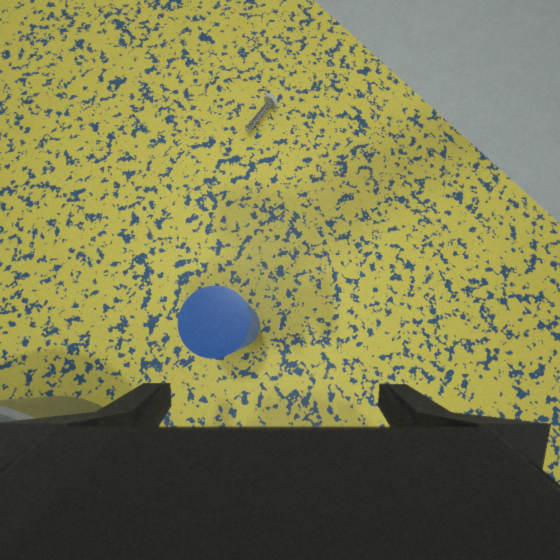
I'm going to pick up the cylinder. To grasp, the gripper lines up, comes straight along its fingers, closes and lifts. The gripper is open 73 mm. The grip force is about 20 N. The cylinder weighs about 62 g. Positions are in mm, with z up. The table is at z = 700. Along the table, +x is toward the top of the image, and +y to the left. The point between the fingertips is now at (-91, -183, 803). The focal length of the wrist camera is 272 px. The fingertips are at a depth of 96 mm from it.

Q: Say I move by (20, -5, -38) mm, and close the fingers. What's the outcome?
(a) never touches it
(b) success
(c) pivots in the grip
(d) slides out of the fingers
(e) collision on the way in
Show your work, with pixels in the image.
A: Open fingertips: (212, 335) and (356, 336)
Their height above the table: 65 mm
Way in: a finger hits the cylinder at (203, 356).
Answer: e

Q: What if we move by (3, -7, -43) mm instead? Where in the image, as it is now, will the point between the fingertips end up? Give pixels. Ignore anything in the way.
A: (288, 369)

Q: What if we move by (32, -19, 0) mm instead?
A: (325, 305)

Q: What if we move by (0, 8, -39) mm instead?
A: (260, 376)

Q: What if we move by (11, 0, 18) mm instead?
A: (274, 366)
